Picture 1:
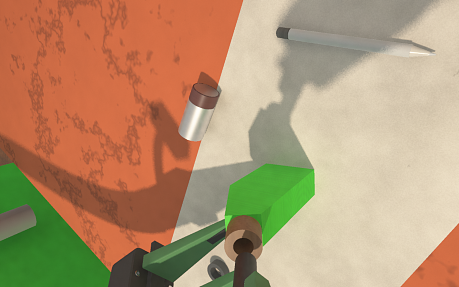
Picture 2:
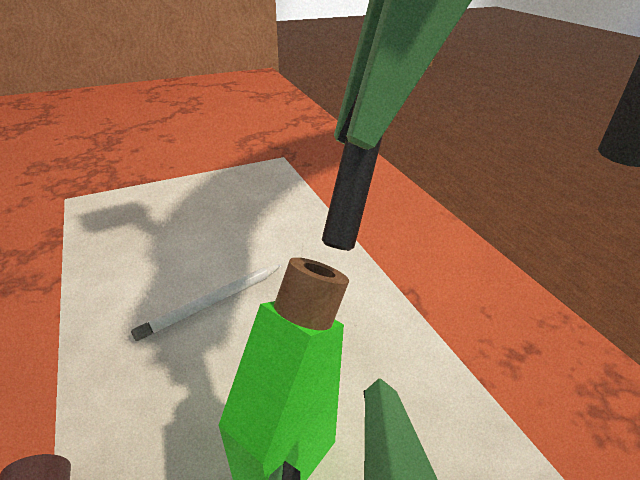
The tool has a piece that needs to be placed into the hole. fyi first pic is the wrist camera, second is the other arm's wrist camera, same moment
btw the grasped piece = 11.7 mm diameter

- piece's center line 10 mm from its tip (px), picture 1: [245, 270]
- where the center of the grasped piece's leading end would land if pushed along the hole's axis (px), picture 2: [327, 272]
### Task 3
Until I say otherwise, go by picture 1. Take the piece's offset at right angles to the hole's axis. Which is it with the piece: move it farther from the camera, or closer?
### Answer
Move it closer to the camera, 2.4 mm.
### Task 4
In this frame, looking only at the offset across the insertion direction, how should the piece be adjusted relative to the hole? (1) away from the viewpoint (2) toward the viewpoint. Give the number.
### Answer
2
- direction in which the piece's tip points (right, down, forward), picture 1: [0.06, -0.12, 0.99]
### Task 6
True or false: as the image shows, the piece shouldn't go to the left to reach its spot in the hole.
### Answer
False
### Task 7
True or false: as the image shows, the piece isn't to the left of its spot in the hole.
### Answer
True
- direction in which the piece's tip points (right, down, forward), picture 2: [-0.23, 0.97, 0.11]
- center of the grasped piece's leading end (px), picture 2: [337, 247]
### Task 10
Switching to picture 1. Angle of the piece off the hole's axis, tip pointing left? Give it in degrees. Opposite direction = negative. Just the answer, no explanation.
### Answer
0.0
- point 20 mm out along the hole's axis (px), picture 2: [339, 216]
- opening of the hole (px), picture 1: [243, 247]
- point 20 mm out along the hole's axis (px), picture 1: [242, 269]
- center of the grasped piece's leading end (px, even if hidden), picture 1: [245, 261]
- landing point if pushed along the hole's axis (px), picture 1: [246, 250]
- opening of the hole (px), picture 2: [319, 270]
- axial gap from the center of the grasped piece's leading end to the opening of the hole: 9.7 mm
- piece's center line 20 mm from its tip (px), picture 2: [351, 190]
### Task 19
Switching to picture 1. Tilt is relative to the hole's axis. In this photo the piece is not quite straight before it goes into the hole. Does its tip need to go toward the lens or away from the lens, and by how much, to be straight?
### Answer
Toward the lens, 7.7°
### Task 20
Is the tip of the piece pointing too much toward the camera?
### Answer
No
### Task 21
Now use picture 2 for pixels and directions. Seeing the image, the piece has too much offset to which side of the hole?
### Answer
The right
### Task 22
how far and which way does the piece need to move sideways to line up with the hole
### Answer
2.9 mm left
